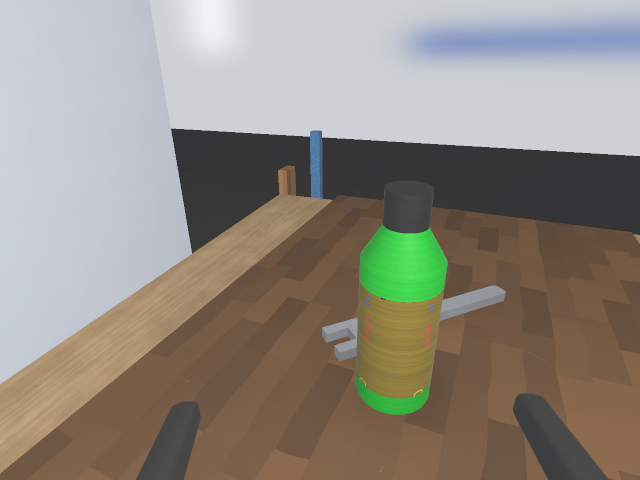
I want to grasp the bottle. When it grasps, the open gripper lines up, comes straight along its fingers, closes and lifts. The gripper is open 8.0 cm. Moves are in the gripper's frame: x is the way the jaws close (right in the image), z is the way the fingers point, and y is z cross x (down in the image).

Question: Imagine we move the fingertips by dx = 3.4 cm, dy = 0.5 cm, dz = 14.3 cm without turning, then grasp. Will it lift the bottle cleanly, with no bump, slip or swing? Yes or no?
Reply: Yes

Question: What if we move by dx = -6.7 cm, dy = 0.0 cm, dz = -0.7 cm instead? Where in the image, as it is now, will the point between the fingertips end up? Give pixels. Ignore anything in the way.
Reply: [79, 436]

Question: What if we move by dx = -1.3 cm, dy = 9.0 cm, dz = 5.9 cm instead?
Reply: [312, 443]

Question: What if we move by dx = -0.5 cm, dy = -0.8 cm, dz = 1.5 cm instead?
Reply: [335, 343]

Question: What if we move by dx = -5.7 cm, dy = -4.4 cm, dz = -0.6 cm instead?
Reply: [67, 271]

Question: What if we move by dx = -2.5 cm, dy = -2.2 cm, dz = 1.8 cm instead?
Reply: [260, 297]

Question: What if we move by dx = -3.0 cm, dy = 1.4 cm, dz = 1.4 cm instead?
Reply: [253, 405]

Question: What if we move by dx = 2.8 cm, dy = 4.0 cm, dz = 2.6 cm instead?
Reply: [424, 427]
